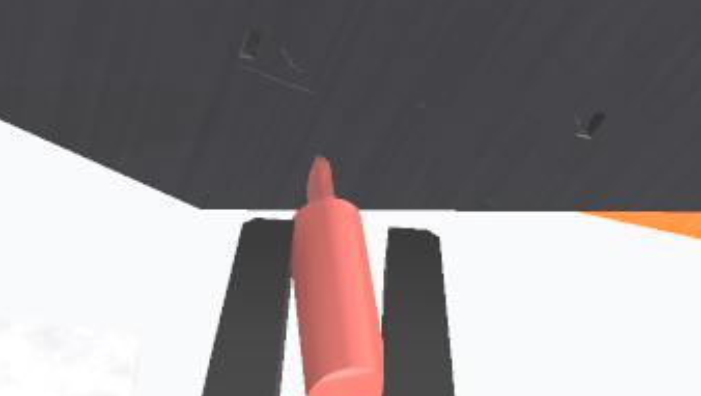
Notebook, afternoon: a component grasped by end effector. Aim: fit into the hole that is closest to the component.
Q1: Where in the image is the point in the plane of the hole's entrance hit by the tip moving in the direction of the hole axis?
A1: [323, 86]
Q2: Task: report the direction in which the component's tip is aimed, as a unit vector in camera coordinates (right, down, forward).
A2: [-0.12, -0.64, 0.76]
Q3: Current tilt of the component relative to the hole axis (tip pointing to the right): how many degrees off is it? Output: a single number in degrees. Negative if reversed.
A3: -9
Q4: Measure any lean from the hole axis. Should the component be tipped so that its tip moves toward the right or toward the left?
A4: Its tip should move toward the right.
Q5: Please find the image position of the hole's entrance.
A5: [251, 44]
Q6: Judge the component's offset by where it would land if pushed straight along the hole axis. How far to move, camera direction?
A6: 6.4 mm toward the camera.
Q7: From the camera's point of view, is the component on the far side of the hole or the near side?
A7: The far side
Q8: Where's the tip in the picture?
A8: [316, 165]
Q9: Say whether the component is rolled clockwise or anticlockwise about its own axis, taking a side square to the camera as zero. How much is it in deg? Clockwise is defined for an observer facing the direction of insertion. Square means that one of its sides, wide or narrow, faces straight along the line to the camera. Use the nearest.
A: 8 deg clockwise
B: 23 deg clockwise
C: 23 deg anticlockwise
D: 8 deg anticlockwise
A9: B
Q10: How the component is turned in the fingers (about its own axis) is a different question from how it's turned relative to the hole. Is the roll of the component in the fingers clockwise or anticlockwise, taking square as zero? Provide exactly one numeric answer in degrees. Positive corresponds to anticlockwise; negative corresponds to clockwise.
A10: -15
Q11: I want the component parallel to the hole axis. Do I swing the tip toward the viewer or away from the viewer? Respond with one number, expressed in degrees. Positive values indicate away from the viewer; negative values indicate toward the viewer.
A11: -14
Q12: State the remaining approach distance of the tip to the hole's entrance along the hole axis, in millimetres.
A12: 11.3 mm
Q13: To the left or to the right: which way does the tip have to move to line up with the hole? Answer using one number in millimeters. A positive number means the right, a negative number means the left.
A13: -9.0
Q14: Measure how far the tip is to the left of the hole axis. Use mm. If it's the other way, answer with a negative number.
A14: -9.0
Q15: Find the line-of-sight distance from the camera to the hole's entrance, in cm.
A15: 14.5 cm
